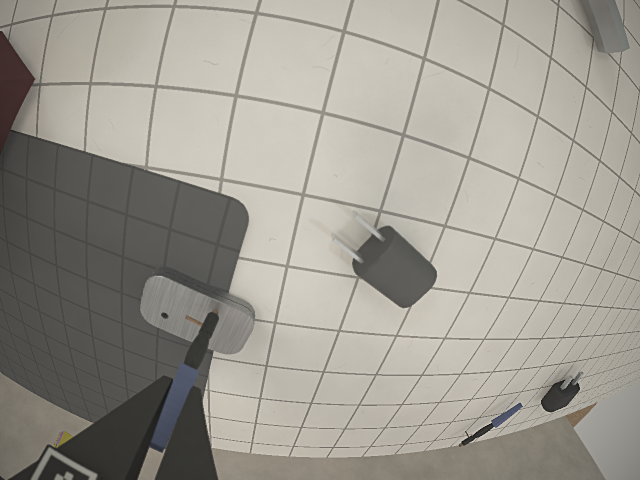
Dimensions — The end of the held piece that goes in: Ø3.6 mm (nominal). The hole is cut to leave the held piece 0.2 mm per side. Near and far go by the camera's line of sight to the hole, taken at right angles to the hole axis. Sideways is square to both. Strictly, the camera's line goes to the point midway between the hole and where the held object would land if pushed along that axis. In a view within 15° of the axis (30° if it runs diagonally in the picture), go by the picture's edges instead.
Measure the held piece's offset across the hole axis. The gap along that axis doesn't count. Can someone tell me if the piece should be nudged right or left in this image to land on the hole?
It should be nudged left.
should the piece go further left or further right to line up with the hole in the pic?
further left
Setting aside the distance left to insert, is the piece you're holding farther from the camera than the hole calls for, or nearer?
Nearer
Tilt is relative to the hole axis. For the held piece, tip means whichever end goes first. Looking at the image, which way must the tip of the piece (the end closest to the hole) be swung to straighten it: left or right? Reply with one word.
left
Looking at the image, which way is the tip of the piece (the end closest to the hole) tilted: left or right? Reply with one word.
right
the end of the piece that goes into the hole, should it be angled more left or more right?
left
